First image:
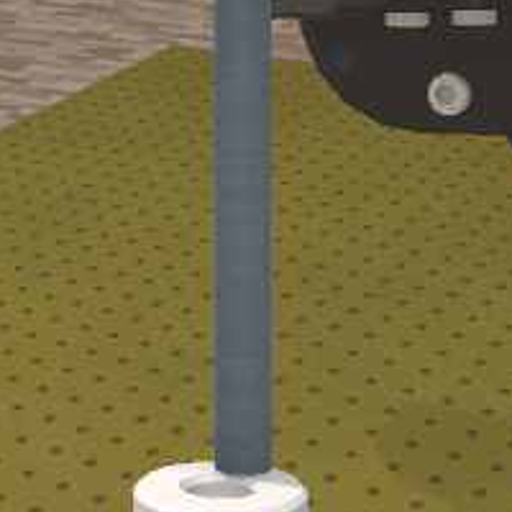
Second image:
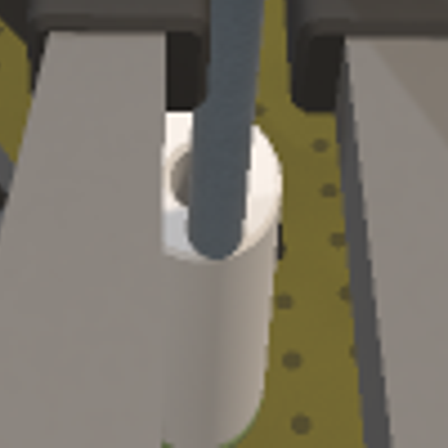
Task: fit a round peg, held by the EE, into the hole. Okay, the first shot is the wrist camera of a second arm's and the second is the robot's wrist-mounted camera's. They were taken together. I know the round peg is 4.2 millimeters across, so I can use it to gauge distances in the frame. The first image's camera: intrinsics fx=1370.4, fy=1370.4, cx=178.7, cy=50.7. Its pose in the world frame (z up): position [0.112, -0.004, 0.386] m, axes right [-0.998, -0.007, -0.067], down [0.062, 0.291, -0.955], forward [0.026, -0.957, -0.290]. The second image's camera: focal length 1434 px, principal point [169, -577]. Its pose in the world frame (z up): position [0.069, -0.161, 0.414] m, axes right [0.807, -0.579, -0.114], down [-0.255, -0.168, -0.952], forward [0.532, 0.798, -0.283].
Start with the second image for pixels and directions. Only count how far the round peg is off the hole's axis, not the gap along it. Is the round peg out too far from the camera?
No
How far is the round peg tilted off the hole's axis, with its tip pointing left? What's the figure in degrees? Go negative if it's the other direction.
0.7
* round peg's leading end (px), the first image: [243, 466]
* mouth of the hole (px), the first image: [220, 485]
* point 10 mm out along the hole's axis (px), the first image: [222, 340]
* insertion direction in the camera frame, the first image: [-0.01, 1.00, -0.01]
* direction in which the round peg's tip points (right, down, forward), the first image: [0.00, 1.00, -0.02]
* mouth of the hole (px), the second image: [201, 176]
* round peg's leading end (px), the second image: [215, 230]
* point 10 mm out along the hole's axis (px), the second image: [204, 98]
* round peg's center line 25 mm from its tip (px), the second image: [230, 19]
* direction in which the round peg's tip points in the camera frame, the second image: [-0.02, 0.84, 0.55]
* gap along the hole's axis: 0.000 m
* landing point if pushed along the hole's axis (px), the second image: [215, 231]
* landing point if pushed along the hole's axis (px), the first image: [243, 469]
